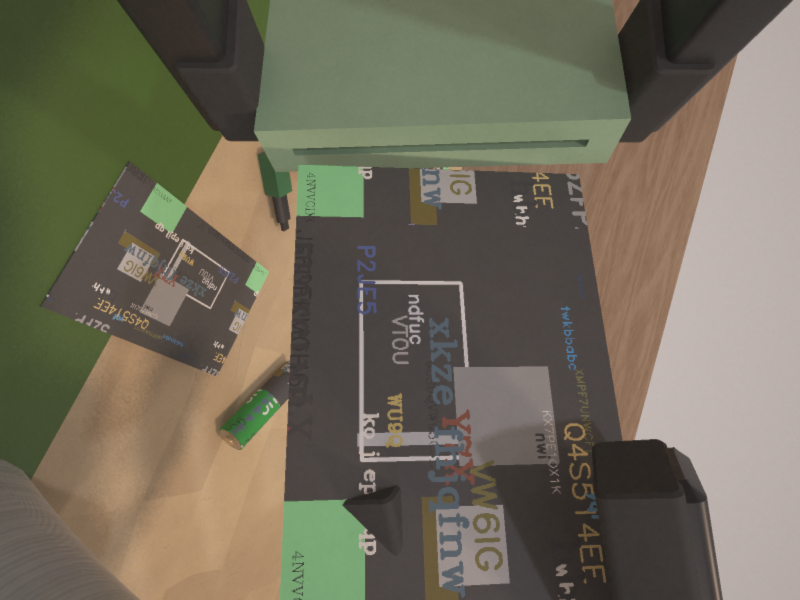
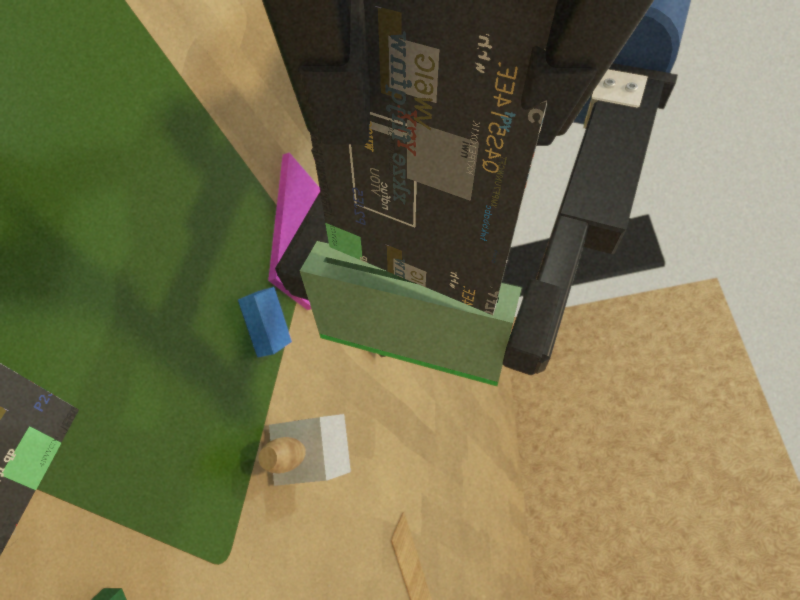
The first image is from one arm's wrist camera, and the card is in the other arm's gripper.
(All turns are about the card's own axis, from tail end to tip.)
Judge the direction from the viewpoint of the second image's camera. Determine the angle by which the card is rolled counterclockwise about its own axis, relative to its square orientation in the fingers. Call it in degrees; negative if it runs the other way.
-28.2
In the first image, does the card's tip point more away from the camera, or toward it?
away
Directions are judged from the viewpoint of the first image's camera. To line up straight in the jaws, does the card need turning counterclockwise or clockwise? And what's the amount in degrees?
28.2 degrees counterclockwise
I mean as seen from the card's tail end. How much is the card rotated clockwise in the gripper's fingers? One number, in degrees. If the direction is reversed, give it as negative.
28.2
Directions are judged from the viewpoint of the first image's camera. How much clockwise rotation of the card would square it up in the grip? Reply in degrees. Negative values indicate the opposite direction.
-28.2
